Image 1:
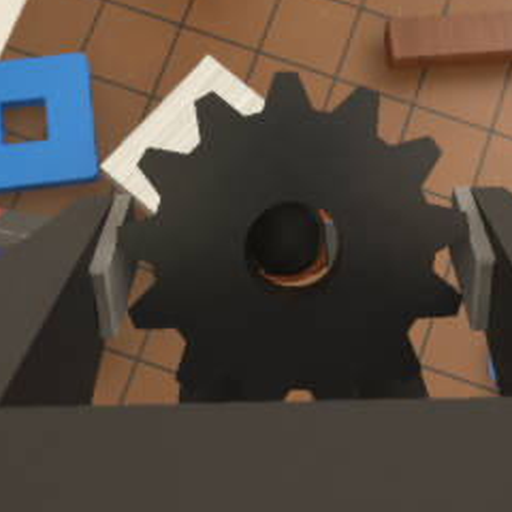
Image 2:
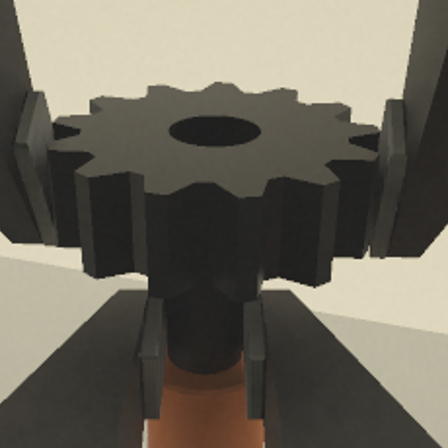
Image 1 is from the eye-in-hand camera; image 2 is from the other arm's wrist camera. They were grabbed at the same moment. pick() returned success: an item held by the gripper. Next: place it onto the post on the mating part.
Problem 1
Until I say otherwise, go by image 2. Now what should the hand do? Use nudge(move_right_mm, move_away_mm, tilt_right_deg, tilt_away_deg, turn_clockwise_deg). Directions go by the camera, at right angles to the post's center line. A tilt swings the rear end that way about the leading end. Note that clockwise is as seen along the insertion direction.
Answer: nudge(-1.4, 1.2, -1, 0, 0)
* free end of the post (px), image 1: [282, 235]
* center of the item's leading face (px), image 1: [293, 242]
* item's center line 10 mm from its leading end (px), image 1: [293, 248]
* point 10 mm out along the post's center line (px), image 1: [281, 241]
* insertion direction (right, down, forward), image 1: [0.00, -0.10, 0.99]
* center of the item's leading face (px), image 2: [213, 223]
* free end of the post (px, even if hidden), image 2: [204, 223]
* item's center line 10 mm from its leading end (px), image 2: [214, 156]
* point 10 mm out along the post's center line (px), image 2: [203, 156]
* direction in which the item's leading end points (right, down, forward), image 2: [-0.01, 0.83, 0.55]
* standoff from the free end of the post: 0.4 mm
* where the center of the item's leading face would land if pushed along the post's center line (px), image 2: [213, 226]
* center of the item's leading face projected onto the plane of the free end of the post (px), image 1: [293, 242]
